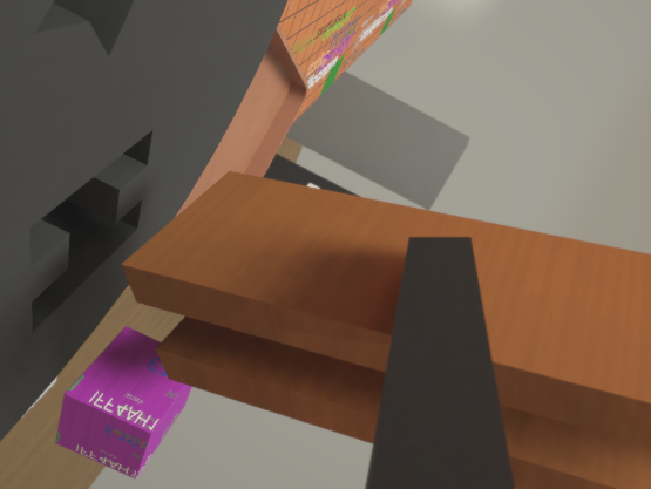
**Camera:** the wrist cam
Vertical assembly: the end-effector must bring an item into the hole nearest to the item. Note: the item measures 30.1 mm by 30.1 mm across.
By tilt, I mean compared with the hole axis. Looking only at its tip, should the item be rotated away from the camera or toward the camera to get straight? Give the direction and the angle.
Toward the camera, 24°
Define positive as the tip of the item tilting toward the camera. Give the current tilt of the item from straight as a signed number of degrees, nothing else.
-24
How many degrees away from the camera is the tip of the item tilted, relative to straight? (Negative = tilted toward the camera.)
24°
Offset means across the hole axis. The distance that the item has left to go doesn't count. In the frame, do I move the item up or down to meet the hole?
down
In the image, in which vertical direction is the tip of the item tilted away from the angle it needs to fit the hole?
Down
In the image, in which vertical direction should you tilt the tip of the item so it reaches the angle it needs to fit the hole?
Up
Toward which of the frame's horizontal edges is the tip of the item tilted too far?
Toward the bottom edge
